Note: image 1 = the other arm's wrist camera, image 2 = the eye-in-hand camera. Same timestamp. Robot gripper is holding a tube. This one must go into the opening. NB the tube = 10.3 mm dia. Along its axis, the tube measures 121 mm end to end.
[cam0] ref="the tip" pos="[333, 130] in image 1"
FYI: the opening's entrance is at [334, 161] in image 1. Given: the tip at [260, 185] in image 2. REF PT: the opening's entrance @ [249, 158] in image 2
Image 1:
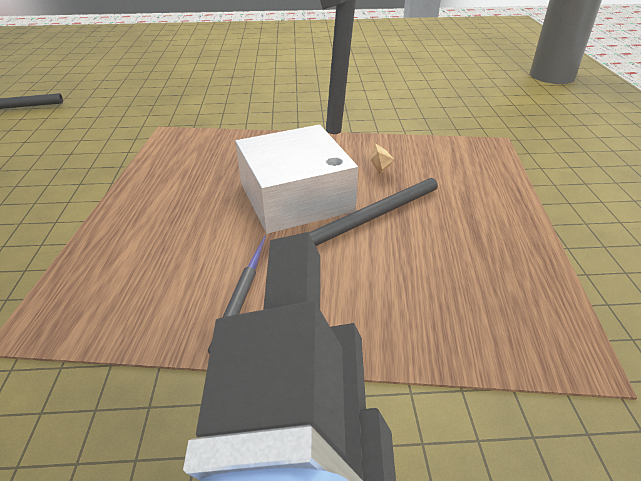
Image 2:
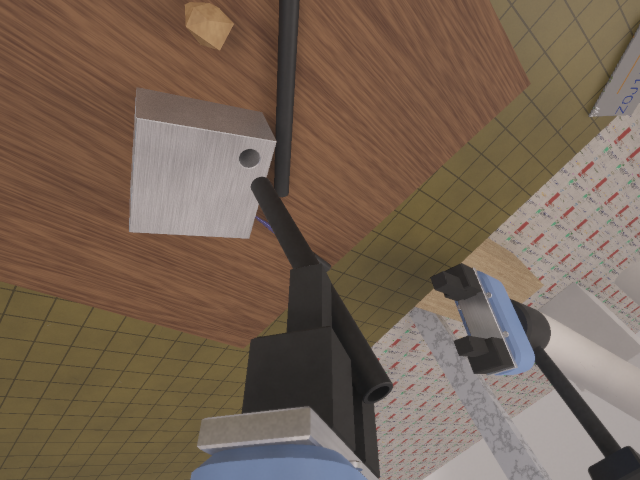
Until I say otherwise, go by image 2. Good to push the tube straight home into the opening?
Not yet. Swing the tube's tail end 5° left, pivoting on its tip. Shift the tube 2.0 mm toward the camera. Then slide it straight in.
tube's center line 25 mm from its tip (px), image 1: [337, 93]
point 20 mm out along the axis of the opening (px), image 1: [334, 134]
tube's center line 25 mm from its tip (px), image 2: [276, 213]
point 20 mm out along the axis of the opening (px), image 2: [257, 178]
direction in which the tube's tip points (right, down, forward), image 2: [-0.39, -0.61, 0.69]
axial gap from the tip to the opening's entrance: 23.8 mm
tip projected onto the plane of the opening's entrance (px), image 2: [251, 161]
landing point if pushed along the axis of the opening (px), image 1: [333, 162]
